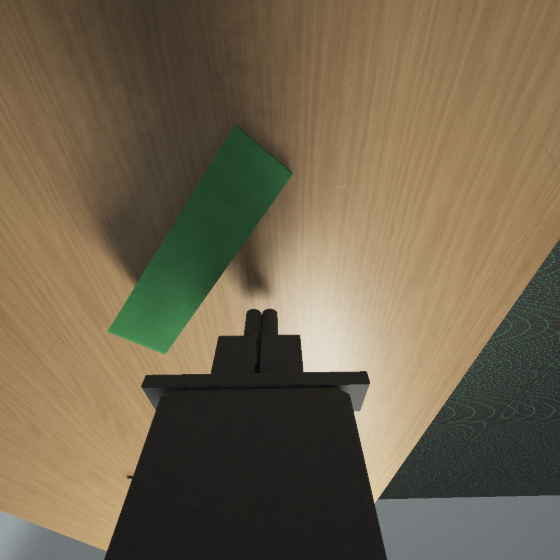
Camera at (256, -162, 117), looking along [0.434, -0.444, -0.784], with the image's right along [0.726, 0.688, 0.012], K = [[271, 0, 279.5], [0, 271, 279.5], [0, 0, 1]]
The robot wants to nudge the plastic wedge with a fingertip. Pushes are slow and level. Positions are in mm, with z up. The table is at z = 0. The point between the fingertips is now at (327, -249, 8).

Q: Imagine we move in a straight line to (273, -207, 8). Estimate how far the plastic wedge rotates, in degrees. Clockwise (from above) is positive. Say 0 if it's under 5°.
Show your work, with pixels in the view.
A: The push goes from (262, 314) to (230, 200).
In the view, it goes mostly up.
The center of mass is at (183, 269). Projected to the push's height, it's at (185, 265).
The push's line passes right of the center of mass.
Pushing up, right of the center of mass, turns it counterclockwise.
Answer: -22

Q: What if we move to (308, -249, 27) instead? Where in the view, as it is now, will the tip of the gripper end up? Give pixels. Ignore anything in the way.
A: (231, 325)

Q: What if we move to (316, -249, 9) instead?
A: (247, 307)
